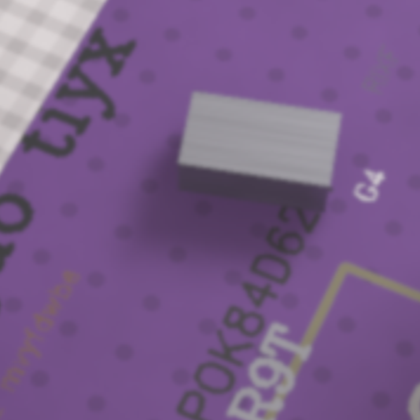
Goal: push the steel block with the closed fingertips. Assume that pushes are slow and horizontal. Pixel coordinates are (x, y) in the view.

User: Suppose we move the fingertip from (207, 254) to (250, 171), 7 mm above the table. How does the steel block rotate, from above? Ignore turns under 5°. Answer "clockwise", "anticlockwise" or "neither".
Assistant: neither
